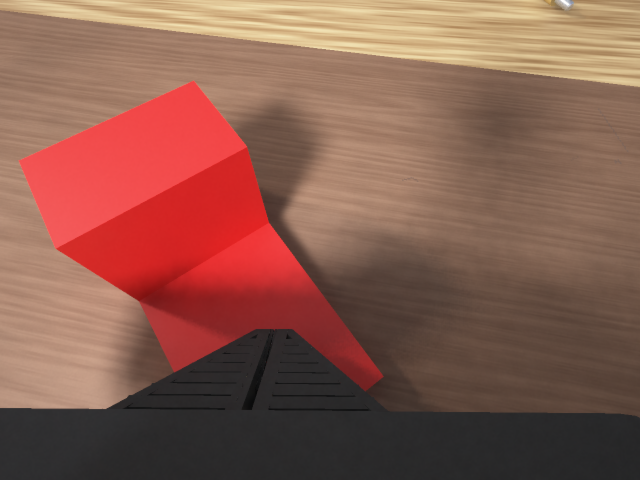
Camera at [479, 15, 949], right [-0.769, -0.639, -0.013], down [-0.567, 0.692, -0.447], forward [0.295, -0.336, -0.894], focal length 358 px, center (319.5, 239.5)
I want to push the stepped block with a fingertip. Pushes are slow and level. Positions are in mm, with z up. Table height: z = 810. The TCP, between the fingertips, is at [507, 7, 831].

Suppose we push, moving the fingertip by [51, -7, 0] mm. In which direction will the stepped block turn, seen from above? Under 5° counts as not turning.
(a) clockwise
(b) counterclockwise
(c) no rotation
c
